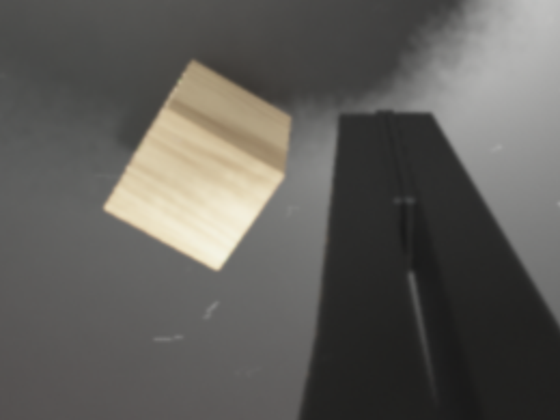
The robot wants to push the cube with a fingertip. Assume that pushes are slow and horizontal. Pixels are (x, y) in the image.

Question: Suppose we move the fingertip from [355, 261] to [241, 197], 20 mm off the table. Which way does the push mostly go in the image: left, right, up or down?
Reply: left

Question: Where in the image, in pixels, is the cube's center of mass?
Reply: [204, 159]

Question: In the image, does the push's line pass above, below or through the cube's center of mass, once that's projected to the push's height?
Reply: Through it

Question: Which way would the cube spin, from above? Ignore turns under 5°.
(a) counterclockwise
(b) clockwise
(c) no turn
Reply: c
